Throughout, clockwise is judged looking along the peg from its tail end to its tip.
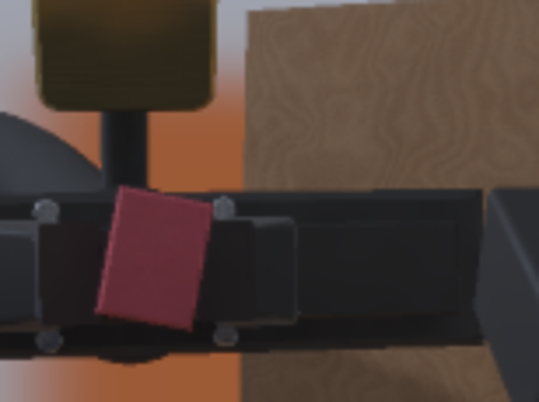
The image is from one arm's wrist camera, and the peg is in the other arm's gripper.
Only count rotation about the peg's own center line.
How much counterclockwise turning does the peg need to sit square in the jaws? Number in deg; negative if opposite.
-12
